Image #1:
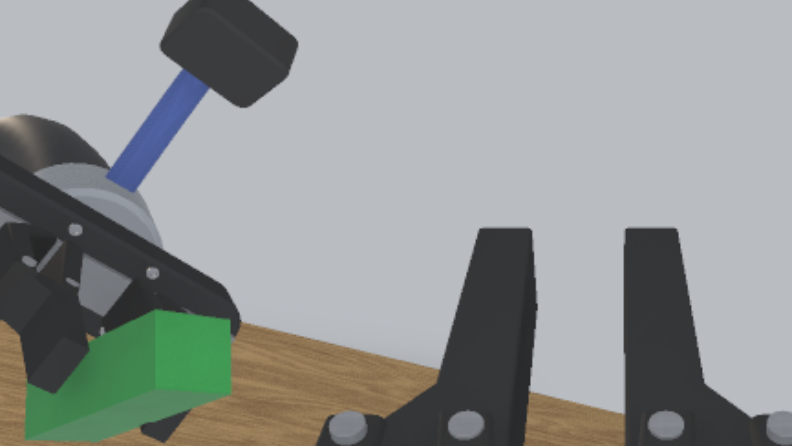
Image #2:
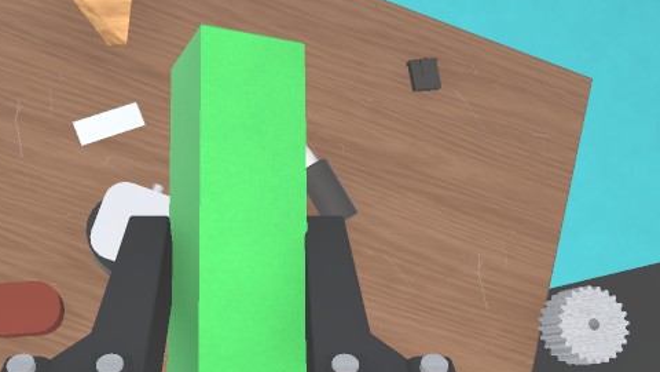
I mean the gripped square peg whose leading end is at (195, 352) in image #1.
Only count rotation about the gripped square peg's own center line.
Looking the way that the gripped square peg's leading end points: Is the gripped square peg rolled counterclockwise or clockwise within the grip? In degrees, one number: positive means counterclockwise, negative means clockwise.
-22.3
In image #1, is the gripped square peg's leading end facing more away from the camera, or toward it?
toward
